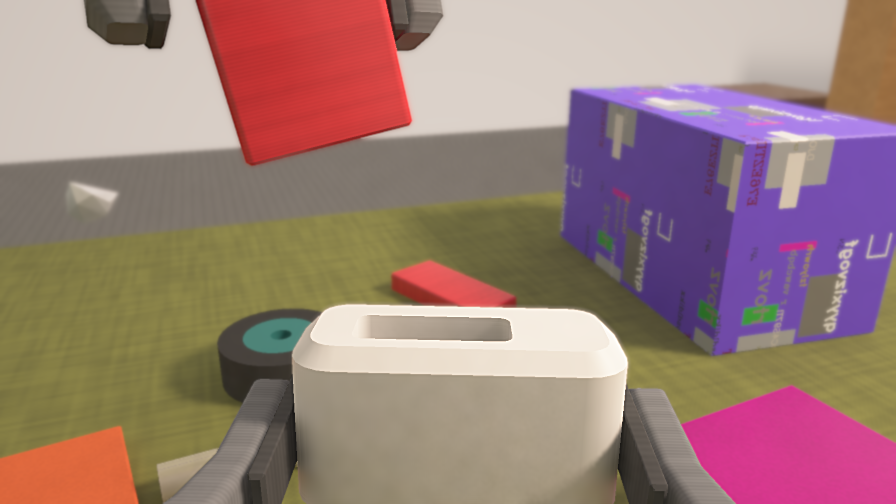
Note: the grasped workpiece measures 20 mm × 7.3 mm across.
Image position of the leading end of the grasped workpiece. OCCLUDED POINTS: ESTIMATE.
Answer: (329, 143)
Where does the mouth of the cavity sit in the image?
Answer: (432, 327)
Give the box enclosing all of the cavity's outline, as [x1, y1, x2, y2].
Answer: [349, 314, 513, 341]
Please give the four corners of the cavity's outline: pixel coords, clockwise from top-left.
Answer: (359, 314), (509, 318), (513, 341), (349, 338)
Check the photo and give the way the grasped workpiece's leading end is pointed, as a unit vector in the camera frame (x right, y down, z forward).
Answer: [0.21, 0.93, 0.31]
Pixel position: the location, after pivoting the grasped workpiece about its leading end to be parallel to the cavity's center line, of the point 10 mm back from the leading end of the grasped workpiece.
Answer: (326, 56)
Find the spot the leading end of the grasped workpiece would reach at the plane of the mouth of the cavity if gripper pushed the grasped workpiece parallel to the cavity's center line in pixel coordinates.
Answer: (335, 336)
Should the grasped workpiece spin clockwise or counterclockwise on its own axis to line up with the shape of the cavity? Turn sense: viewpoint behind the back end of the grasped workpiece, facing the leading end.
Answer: clockwise
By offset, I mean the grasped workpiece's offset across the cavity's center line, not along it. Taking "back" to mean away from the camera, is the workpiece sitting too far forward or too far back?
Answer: too far forward
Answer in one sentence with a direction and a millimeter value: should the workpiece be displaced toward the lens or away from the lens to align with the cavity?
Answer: It should be displaced 2.3 mm away from the lens.
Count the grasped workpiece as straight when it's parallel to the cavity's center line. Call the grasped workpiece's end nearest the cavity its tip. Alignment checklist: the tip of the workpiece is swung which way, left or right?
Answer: right
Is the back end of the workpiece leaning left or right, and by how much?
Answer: Left, 13°
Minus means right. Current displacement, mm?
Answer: 12.8 mm
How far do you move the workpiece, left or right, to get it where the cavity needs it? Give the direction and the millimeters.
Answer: 12.8 mm right
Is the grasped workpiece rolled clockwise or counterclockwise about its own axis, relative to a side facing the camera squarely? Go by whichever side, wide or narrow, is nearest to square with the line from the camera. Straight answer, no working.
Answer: counterclockwise
